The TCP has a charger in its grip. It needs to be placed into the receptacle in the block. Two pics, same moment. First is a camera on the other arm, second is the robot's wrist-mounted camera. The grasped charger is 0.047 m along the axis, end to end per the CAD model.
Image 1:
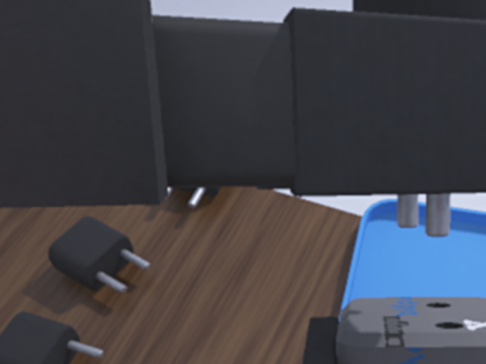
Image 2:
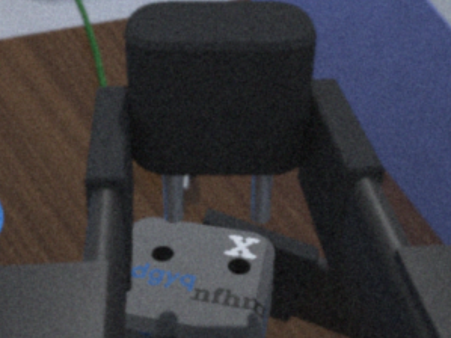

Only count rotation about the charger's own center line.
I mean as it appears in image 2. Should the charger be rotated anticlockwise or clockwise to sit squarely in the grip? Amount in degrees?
Anticlockwise, 4°
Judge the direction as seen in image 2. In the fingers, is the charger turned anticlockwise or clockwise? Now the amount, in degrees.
Clockwise, 4°
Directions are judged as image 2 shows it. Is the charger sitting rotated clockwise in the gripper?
Yes
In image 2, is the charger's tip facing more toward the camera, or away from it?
Away
